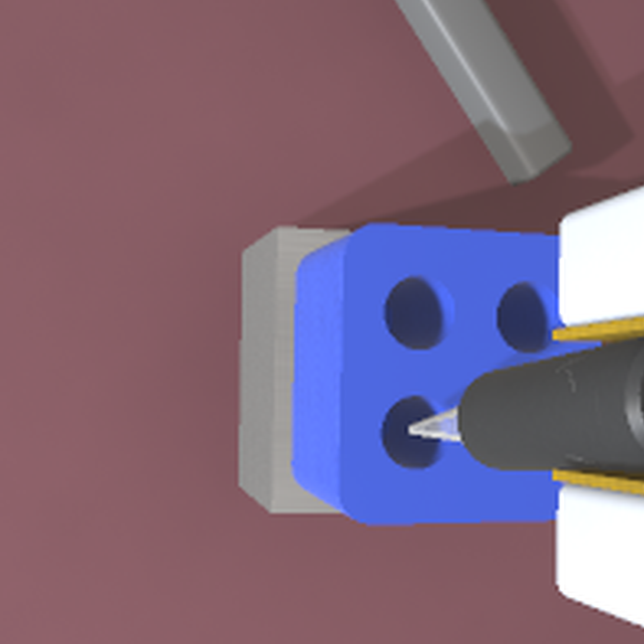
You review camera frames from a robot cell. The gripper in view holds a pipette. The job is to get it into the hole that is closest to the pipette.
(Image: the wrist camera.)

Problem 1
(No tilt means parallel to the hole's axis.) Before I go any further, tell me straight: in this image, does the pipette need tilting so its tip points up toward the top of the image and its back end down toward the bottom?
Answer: Yes
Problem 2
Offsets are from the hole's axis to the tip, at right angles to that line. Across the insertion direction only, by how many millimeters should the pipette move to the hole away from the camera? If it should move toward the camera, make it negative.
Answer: +2.6 mm
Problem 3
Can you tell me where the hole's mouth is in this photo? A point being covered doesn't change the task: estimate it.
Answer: [416, 432]
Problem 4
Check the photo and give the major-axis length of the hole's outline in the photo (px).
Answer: 74 px
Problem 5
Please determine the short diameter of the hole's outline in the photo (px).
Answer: 70 px
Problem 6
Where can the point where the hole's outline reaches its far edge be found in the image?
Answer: [450, 440]
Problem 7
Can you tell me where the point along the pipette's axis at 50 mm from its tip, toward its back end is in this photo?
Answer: [535, 416]
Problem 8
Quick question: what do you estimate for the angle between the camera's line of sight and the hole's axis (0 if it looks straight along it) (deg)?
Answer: 19°
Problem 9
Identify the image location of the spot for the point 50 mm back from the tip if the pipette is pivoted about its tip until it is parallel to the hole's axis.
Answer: [532, 455]
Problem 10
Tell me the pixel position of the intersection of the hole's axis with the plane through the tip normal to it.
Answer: [425, 434]
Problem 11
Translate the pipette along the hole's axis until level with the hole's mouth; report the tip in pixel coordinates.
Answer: [404, 427]
